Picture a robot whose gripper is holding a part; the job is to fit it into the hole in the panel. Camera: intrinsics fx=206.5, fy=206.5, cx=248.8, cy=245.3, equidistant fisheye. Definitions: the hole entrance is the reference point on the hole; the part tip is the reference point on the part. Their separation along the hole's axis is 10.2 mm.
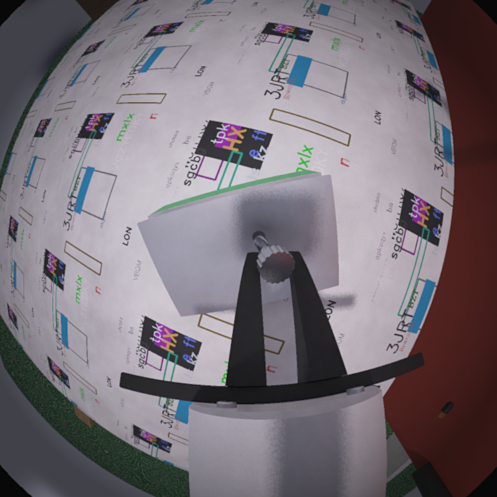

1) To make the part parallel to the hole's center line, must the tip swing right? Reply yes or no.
yes

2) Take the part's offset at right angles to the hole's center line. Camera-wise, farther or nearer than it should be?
Nearer

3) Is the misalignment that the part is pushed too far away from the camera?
No

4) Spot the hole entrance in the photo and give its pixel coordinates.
(258, 237)

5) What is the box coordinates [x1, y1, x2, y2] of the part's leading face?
[253, 235, 265, 246]

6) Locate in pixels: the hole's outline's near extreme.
(257, 230)

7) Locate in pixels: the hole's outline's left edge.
(252, 238)

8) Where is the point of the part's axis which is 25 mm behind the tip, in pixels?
(275, 264)

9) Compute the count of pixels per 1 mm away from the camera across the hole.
1.7

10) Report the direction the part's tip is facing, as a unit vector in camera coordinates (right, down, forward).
[-0.21, -0.40, 0.89]

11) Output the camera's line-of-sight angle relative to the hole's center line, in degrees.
21.6 degrees

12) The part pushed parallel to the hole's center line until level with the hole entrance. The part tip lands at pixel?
(258, 233)

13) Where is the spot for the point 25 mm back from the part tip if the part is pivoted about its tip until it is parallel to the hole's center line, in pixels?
(263, 265)
